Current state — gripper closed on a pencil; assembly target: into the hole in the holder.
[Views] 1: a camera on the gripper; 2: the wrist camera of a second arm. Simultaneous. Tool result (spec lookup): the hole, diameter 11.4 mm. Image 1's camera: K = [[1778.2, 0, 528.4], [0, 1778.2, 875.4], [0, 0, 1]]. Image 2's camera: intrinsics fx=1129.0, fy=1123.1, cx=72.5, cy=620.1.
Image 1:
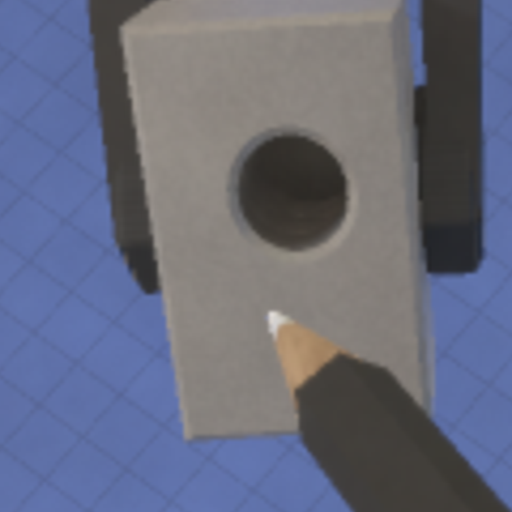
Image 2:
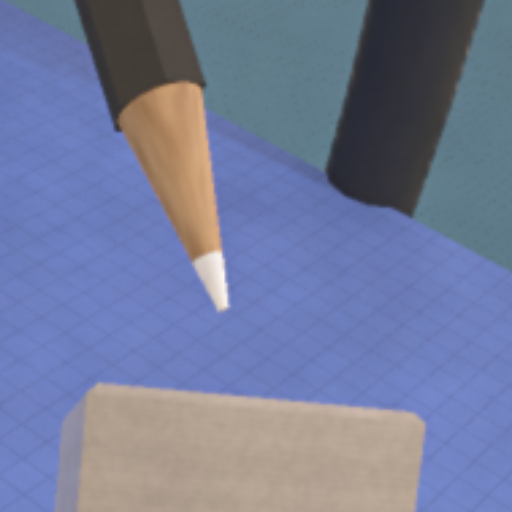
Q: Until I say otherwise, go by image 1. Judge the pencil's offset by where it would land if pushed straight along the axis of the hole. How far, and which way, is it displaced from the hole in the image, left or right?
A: 2 mm left
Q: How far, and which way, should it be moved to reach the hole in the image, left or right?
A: 2 mm right
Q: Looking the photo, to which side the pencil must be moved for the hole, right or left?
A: Right
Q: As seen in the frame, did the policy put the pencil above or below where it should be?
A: Below
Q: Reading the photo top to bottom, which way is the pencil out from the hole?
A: Toward the bottom
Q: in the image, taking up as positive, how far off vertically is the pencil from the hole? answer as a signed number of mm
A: -9 mm
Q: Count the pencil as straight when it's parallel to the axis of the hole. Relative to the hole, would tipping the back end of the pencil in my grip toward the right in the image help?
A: No
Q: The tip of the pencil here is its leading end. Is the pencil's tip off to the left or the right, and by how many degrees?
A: The left, 22°
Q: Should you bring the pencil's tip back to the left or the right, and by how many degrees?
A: The right, 22°
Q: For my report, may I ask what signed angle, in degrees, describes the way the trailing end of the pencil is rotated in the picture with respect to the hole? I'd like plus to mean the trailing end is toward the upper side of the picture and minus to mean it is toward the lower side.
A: -8°
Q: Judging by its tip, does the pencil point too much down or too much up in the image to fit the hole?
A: up
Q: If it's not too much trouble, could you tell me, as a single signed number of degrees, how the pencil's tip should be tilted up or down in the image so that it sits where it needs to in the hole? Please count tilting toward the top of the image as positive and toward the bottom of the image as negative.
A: -8°
